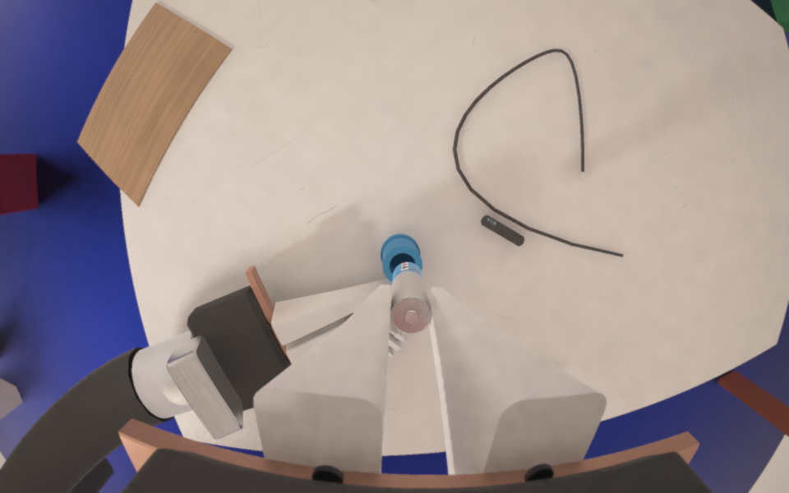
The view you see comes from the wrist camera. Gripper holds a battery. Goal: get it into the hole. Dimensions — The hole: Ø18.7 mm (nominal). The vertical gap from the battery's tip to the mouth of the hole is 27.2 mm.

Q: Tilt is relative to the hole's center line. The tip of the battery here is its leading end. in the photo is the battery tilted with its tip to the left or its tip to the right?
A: right
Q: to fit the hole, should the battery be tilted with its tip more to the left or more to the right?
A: left
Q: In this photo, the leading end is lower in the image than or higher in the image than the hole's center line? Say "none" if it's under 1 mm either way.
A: none
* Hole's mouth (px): (402, 266)
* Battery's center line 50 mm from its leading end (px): (410, 304)
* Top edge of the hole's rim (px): (402, 253)
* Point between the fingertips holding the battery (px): (410, 302)
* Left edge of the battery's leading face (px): (392, 276)
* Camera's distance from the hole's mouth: 23.5 cm
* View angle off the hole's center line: 15 degrees
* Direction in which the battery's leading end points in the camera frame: [0.01, -0.19, 0.98]
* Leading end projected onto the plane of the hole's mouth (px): (405, 265)
